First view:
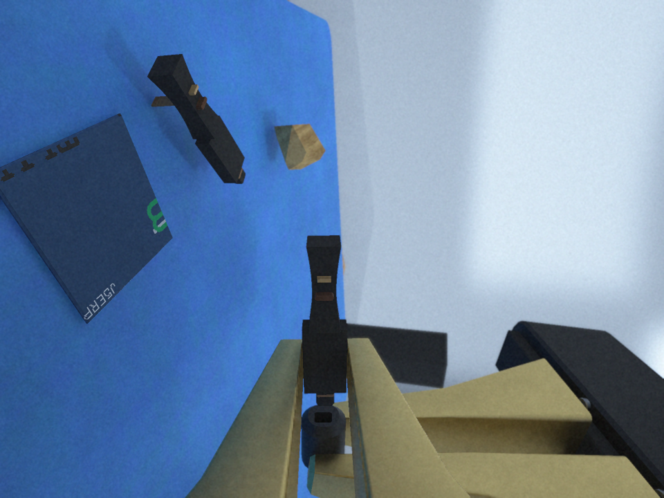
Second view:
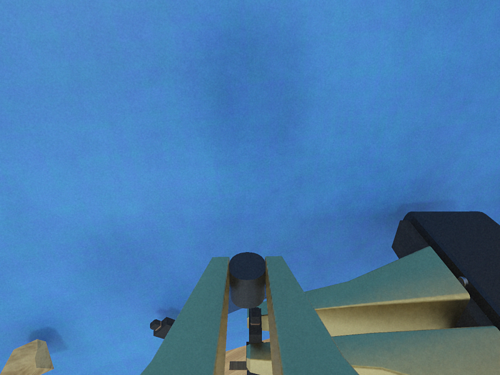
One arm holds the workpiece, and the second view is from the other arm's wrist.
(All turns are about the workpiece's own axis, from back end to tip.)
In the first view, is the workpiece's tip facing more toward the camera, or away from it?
Away

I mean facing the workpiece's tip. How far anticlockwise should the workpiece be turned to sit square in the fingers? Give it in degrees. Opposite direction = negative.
0

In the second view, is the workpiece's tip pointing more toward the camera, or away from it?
Toward
